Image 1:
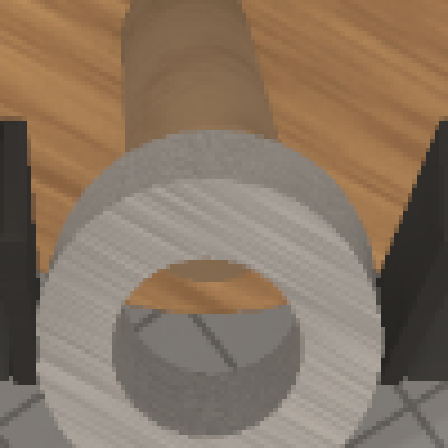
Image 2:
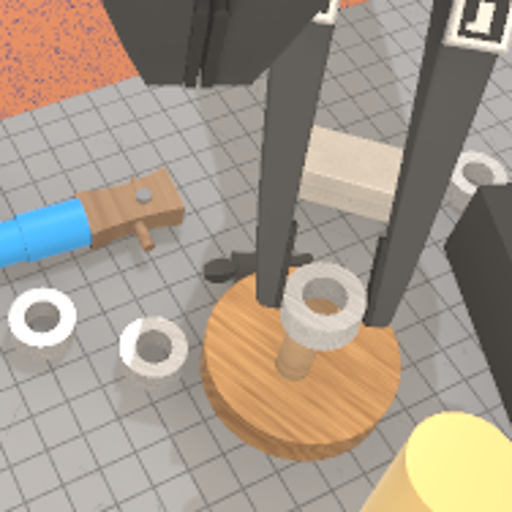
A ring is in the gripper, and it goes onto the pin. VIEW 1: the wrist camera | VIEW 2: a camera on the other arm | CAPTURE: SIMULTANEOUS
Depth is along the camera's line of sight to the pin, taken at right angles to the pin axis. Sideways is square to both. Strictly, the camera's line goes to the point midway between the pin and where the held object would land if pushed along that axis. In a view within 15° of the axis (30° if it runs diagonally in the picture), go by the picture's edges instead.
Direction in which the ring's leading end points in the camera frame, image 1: [0.09, -0.55, 0.83]
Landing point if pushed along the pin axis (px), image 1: (211, 284)
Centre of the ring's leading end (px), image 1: (211, 290)

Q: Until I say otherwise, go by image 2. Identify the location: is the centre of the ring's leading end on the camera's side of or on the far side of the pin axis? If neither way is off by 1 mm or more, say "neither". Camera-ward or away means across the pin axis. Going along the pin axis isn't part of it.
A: Camera's side

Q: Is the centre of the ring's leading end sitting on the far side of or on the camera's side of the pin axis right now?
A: Camera's side
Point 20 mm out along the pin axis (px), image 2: (334, 267)
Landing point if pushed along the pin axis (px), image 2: (319, 318)
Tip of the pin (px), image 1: (210, 205)
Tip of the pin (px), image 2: (319, 300)
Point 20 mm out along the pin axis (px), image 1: (226, 310)

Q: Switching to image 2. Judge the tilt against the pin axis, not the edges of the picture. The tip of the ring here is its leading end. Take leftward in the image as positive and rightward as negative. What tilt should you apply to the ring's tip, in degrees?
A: 5.2°

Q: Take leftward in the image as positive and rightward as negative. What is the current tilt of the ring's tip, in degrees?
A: -5.2°
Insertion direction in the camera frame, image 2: [-0.05, 0.57, 0.82]
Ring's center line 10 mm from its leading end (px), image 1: (207, 341)
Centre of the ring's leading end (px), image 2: (320, 316)
